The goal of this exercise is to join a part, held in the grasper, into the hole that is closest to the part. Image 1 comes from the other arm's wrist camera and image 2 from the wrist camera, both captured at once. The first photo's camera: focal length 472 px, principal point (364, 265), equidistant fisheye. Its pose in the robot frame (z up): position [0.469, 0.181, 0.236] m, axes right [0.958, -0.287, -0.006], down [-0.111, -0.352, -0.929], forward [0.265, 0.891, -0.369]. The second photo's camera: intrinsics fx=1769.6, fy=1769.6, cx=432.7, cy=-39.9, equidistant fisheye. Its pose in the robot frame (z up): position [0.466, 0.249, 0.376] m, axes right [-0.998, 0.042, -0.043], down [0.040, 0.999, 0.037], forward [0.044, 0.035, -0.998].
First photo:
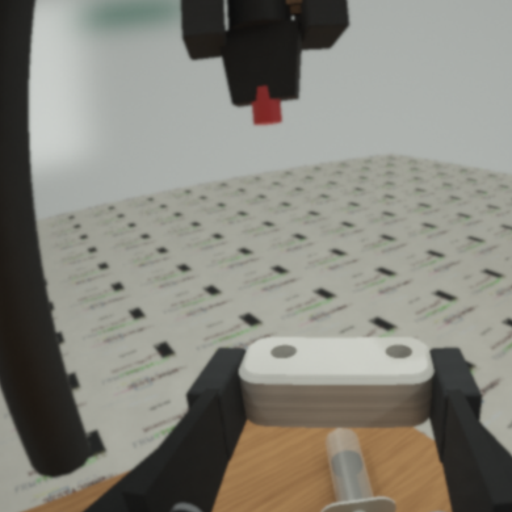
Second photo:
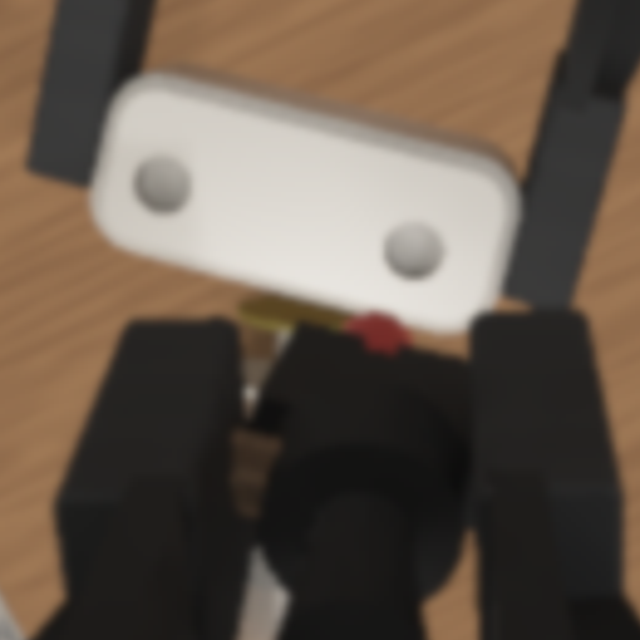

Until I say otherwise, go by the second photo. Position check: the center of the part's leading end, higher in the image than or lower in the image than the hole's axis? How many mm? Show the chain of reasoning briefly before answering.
Tip at (375, 343), hole at (413, 251)
Gap along the axis ≈ 60.5 mm
Pushed straight in, it lands at (415, 209)
Its miss has a component of 41.7 px toward the top of the picture
Scale that way ≈ 8.16 px/mm
Offset = 41.7 / 8.16 = 5.1 mm
Final answer: 5.1 mm higher

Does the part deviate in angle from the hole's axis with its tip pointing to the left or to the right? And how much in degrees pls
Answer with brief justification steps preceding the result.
Tip at (375, 343)
30 mm back along its center line: (362, 518)
If it were straight, that would be at (341, 457)
The difference has a component of 19.1 px to the right
At about 14.27 px/mm, that's 19.1 / 14.27 = 1.3 mm
Its rear end leans asin(1.3 / 30) = 2° that way, so its tip points to the left
Final answer: 2° left

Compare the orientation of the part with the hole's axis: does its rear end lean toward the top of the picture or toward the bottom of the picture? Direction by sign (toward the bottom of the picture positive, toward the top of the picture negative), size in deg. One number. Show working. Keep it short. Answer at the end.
Tip at (375, 343)
30 mm back along its center line: (362, 518)
If it were straight, that would be at (341, 457)
The difference has a component of 63.0 px toward the bottom of the picture
At about 13.26 px/mm, that's 63.0 / 13.26 = 4.8 mm
Its rear end leans asin(4.8 / 30) = 9° that way, so its tip points toward the top of the picture
Final answer: 9

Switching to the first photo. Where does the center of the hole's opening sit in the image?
(283, 351)

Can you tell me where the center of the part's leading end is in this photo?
(267, 123)

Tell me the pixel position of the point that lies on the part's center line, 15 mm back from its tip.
(262, 58)

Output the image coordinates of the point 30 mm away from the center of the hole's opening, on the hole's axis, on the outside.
(274, 246)

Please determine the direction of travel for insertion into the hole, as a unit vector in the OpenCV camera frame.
[0.01, 0.94, 0.35]

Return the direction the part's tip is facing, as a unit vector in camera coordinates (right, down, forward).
[0.09, 0.97, 0.22]

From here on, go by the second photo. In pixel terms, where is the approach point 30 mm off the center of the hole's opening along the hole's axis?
(397, 313)

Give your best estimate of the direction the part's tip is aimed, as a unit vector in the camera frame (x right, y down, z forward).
[0.00, -0.21, 0.98]

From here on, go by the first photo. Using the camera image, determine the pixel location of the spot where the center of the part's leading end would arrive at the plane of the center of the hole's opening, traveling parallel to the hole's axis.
(284, 361)

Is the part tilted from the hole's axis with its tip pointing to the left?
no

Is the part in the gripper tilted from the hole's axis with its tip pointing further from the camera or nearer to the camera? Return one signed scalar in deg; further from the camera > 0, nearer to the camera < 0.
-9

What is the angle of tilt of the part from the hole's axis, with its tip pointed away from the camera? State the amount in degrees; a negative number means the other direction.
-9

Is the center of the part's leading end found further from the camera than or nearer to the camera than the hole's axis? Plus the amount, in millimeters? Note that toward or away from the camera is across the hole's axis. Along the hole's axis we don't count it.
5.1 mm nearer
